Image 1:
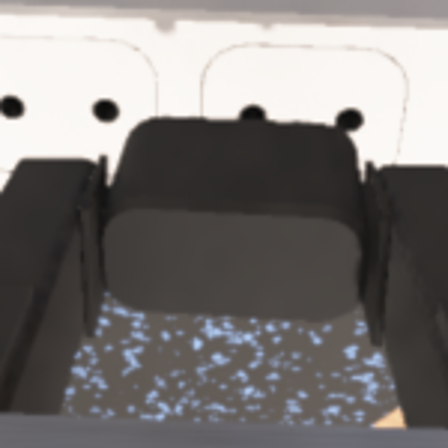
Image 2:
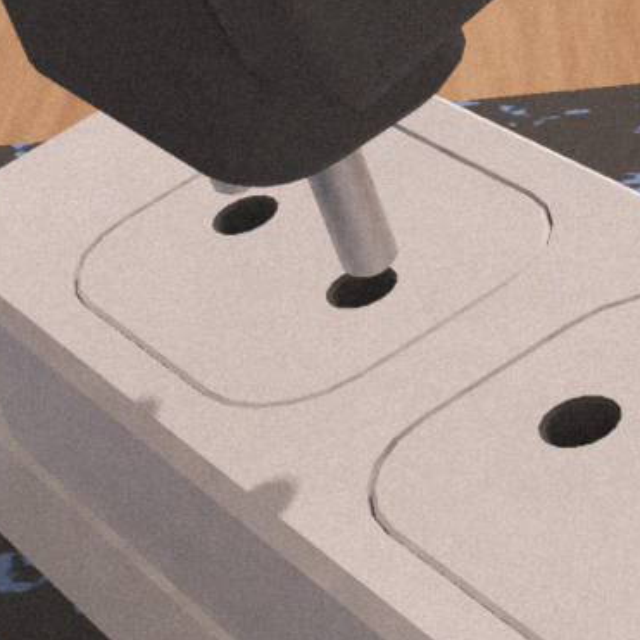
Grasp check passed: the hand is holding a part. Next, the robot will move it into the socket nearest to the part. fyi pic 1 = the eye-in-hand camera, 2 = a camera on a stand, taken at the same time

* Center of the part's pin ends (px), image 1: (244, 125)
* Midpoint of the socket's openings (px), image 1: (301, 118)
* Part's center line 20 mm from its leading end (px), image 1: (238, 184)
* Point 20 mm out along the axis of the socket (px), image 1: (306, 176)
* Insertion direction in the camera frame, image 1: [0.06, -0.50, 0.87]
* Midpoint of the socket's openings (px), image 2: (301, 249)
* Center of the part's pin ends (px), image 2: (303, 220)
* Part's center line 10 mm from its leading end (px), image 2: (262, 116)
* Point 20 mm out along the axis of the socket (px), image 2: (225, 44)
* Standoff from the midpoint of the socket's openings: 9.1 mm
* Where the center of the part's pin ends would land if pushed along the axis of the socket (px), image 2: (338, 315)
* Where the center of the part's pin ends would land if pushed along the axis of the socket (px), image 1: (244, 101)

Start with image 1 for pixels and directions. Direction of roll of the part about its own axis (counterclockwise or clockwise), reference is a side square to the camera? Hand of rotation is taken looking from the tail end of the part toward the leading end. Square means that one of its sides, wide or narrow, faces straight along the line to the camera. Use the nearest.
Counterclockwise

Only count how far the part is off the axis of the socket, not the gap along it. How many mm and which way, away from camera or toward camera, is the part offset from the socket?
4.3 mm toward the camera.

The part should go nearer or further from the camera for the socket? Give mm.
Further, 4.3 mm.

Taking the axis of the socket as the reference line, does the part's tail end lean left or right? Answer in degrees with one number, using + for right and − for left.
-2

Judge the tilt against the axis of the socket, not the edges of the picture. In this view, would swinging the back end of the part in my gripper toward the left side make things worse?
Yes

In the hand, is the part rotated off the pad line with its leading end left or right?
Right

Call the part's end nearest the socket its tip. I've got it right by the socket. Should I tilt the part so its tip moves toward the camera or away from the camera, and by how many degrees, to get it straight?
Tip toward the camera, 2°
